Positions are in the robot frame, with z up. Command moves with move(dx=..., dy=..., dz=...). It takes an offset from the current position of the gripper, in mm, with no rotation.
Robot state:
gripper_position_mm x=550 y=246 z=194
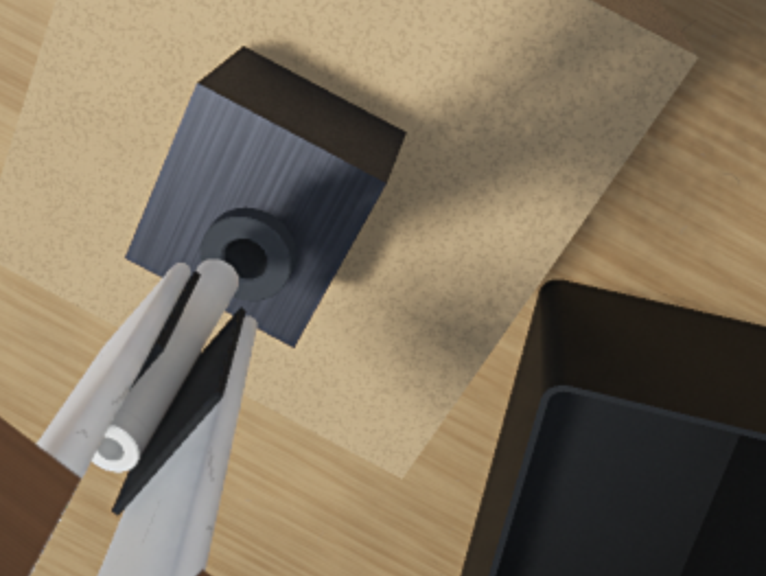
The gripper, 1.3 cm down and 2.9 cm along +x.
move(dx=29, dy=0, dz=-13)
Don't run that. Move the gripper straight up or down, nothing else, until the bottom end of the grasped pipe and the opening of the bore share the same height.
move(dx=0, dy=0, dz=-15)
